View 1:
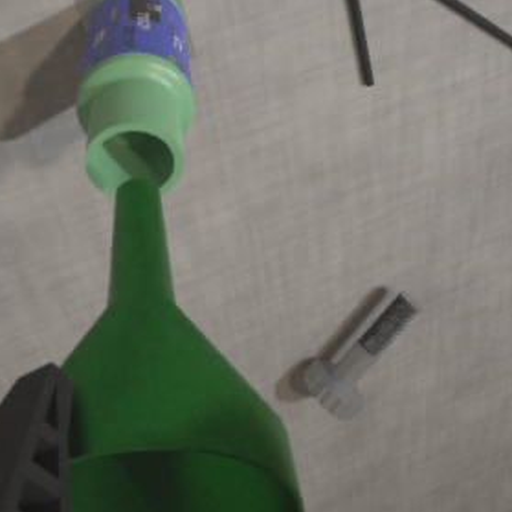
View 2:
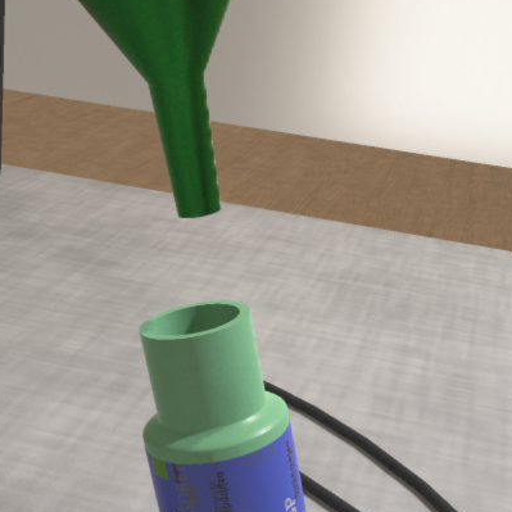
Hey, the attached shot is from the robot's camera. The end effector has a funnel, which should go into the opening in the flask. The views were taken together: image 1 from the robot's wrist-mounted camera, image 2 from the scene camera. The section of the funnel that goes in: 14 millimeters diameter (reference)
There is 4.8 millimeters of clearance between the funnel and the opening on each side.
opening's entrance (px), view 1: (134, 164)
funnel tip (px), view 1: (138, 195)
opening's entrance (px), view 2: (194, 319)
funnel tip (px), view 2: (199, 212)
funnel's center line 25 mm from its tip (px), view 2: (182, 114)
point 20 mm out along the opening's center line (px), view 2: (179, 243)
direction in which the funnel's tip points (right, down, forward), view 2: [0.17, 0.92, 0.35]
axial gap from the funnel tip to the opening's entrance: 25.2 mm
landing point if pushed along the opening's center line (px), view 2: (217, 305)
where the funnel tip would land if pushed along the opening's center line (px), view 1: (138, 134)
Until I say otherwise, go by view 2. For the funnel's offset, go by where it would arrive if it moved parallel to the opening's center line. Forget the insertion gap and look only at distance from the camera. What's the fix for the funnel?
Move it toward the camera.
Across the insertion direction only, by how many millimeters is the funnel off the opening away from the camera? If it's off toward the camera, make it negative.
+8.2 mm
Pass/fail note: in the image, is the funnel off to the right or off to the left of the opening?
Off to the right
